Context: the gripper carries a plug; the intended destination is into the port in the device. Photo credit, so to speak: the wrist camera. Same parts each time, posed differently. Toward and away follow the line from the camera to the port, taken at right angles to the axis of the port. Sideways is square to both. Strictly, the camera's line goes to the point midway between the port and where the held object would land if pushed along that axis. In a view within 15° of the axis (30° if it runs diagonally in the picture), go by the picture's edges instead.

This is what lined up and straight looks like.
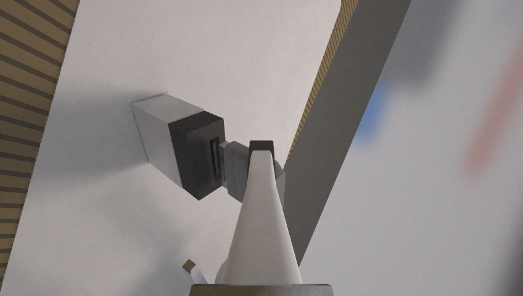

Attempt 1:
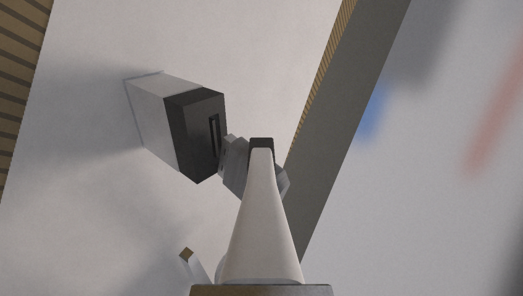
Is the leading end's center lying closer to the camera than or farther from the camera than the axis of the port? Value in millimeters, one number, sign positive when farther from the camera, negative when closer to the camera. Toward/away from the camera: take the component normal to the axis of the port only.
7
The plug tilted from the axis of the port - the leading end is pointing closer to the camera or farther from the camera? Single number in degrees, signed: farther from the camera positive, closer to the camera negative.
-13.4
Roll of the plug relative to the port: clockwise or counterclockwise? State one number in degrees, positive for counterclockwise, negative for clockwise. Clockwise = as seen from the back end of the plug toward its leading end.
0.0
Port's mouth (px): (216, 140)

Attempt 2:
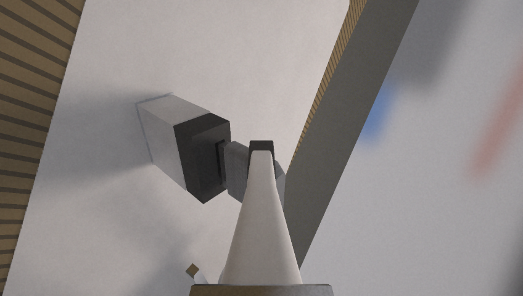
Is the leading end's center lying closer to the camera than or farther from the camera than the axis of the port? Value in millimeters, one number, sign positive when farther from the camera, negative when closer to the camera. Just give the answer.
0
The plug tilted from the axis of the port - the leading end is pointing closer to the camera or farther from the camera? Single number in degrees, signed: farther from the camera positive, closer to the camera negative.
-0.5
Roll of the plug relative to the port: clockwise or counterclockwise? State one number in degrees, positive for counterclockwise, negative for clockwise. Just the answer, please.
0.0
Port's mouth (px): (222, 163)

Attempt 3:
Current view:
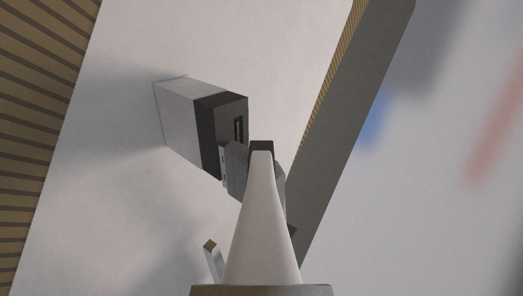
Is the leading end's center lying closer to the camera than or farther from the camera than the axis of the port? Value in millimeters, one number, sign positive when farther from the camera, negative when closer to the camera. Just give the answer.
-2
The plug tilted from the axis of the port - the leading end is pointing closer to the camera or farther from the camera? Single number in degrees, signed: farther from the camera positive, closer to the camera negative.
-0.9
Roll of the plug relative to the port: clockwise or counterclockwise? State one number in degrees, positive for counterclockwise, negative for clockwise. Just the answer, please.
1.4
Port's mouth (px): (239, 140)

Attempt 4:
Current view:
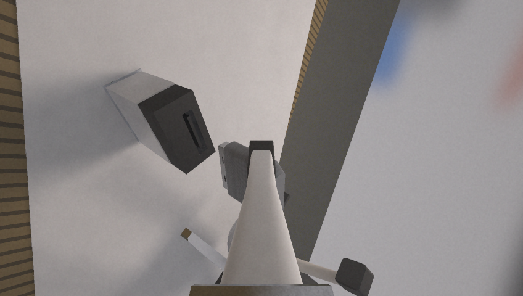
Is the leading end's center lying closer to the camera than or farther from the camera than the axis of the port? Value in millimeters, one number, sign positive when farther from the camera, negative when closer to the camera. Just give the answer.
14
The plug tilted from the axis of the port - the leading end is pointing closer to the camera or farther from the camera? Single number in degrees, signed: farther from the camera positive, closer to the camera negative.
0.9
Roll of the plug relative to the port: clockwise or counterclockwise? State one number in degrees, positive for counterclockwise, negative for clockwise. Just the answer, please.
-12.9
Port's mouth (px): (195, 133)

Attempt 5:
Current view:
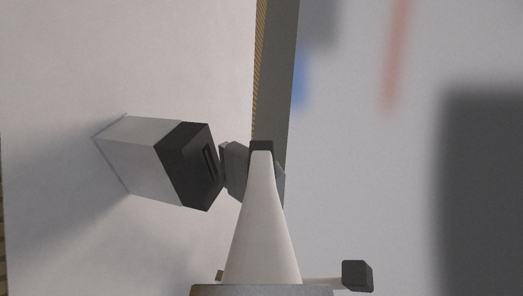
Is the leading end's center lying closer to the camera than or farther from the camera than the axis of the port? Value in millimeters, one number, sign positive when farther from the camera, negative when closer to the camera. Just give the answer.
2
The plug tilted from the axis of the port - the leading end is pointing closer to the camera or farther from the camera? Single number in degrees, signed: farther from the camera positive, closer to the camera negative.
12.9
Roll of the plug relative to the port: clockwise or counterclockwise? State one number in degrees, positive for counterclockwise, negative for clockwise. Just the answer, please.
-8.0
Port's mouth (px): (211, 166)

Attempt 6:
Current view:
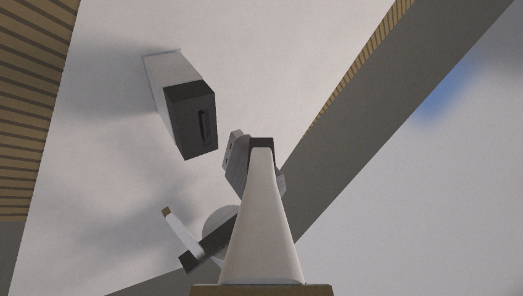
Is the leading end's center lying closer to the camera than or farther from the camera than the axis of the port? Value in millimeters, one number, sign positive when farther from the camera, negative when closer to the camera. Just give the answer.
-2
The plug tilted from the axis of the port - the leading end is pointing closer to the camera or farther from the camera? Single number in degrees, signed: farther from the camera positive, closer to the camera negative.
-9.1
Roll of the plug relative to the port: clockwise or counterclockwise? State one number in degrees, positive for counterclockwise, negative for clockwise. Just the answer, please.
-8.7
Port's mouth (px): (205, 129)

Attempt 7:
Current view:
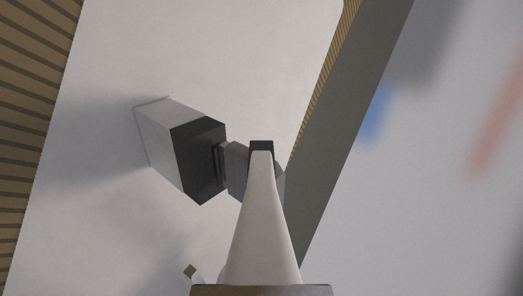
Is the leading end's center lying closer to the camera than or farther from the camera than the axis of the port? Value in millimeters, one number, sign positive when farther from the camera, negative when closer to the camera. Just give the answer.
-2
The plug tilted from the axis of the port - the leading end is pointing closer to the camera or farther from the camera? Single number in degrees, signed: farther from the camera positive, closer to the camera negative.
0.0
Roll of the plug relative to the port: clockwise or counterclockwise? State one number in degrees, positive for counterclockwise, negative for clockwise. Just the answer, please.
0.0
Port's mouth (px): (218, 165)
